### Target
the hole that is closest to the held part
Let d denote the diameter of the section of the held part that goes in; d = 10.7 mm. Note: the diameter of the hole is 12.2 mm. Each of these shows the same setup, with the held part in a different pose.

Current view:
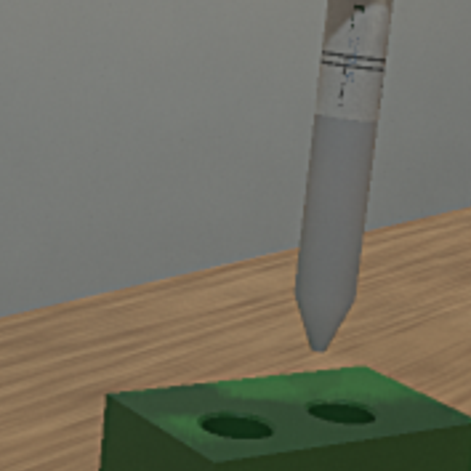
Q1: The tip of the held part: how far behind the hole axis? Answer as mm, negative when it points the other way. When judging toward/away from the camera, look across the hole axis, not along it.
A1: -2
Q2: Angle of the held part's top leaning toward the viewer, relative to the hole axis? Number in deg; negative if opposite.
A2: -2.8
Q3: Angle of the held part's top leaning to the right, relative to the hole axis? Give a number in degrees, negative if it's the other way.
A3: -0.3
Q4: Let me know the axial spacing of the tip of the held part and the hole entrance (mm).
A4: 11 mm

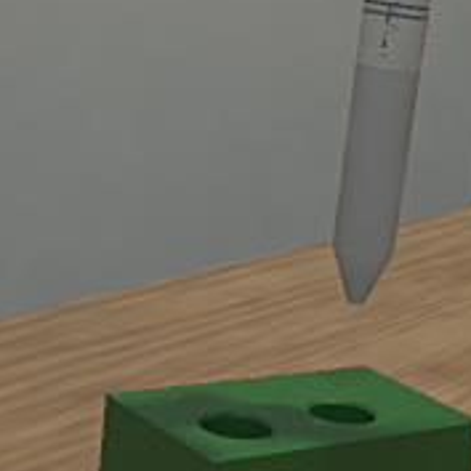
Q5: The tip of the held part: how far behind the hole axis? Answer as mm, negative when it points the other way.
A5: -2
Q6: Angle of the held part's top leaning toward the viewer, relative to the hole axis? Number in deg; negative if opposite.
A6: -0.6
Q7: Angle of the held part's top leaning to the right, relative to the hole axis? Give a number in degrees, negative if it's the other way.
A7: 0.3
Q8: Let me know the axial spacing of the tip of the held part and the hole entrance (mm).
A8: 20 mm

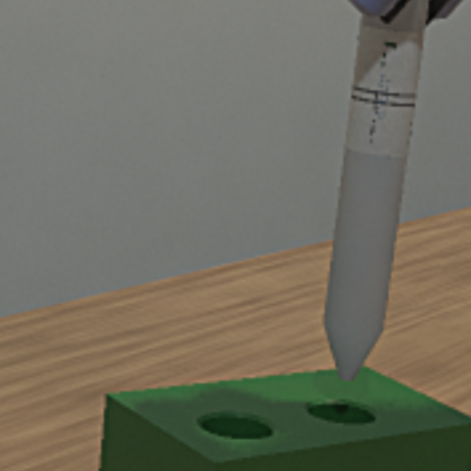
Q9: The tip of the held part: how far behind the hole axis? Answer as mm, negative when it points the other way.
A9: 0
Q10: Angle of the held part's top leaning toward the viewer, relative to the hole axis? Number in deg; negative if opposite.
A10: 0.0
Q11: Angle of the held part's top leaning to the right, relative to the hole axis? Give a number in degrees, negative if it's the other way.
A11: 0.0
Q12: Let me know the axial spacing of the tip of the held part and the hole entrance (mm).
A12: 6 mm
